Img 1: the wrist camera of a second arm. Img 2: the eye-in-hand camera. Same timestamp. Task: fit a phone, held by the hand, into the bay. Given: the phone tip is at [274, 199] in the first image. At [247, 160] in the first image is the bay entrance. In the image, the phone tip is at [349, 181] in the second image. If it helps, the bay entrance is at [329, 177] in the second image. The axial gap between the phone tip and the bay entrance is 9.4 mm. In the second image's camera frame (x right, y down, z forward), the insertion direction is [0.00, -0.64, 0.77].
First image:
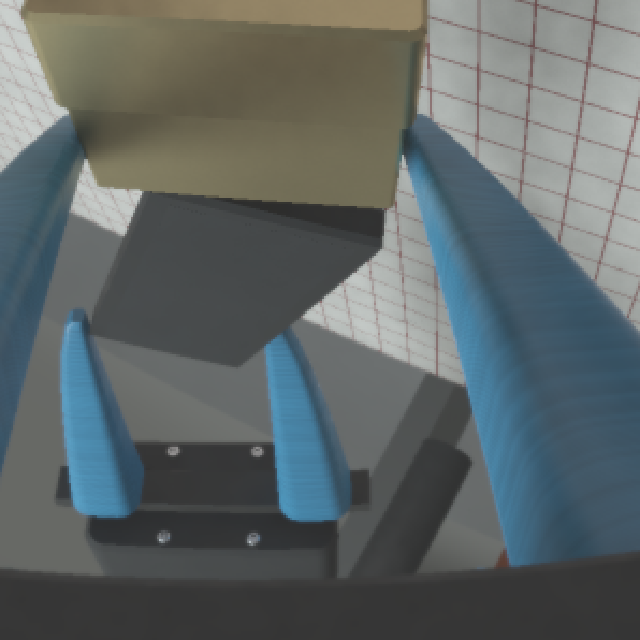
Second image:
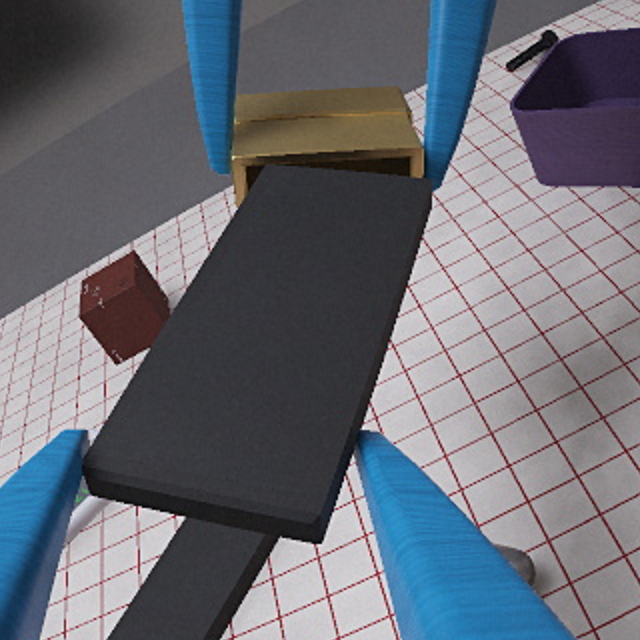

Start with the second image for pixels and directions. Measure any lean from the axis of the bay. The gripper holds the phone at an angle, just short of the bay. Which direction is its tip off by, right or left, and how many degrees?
Right, 20 degrees
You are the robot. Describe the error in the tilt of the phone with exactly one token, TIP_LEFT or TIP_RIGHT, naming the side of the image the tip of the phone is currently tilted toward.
TIP_RIGHT
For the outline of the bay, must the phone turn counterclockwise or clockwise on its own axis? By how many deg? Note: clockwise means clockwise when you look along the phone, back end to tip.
clockwise, 1°
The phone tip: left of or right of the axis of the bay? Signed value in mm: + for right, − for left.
5.4
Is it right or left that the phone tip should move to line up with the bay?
left
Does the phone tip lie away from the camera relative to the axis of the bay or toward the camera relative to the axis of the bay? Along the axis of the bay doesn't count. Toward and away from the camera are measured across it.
toward
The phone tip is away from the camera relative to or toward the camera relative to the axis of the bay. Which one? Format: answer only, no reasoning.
toward
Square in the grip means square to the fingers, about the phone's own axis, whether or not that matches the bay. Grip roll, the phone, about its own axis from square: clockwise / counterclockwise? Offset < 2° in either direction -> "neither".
counterclockwise
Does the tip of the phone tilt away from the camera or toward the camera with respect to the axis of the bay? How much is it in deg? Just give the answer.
toward, 1°
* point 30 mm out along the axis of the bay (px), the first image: [256, 233]
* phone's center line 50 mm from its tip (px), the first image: [216, 275]
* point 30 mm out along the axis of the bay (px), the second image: [338, 225]
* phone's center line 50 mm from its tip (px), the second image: [300, 285]
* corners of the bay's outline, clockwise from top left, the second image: [244, 167], [411, 158], [410, 187], [247, 197]
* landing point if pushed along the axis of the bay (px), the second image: [346, 168]
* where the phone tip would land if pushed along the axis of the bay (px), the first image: [272, 174]
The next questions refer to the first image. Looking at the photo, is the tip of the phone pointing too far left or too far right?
It's pointing too far right.
